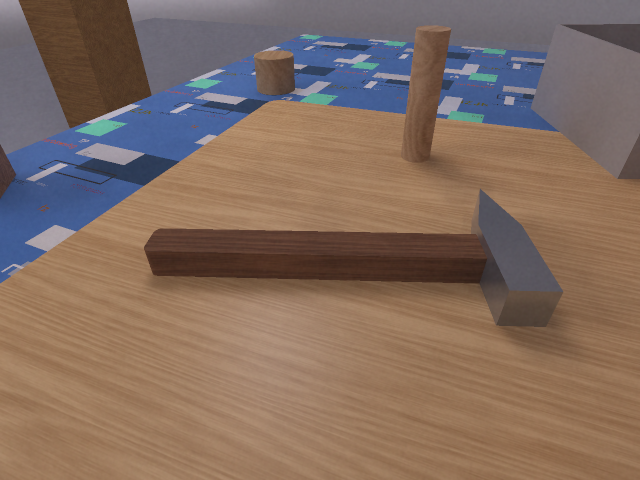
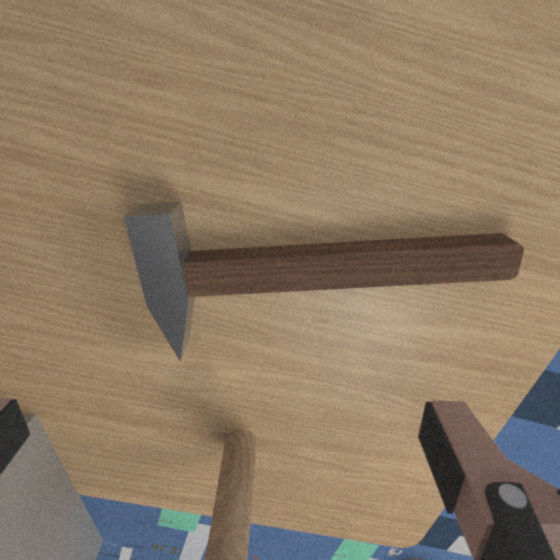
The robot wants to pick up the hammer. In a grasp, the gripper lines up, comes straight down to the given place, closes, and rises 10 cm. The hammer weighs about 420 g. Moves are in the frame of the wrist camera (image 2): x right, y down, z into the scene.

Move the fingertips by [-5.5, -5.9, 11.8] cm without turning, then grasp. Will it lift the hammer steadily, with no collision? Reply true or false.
true
